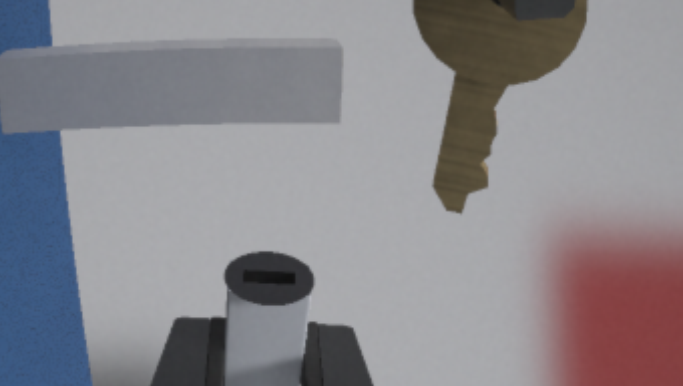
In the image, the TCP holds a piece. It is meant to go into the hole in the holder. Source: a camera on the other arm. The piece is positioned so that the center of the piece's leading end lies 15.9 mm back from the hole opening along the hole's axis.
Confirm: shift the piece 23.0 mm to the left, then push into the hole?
No. Turn the piece 14° anticlockwise, as seen from its rear end. Then make that move, and guide it straight in.

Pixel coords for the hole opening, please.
(269, 277)

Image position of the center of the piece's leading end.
(454, 207)

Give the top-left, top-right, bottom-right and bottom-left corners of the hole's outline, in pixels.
(243, 269), (295, 272), (295, 285), (243, 282)

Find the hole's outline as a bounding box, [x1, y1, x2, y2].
[243, 269, 295, 285]

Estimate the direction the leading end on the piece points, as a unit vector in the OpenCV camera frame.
[-0.07, 0.75, 0.65]

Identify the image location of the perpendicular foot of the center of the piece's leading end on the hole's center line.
(277, 178)

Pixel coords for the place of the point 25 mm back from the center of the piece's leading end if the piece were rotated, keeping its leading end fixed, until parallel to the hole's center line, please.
(494, 22)
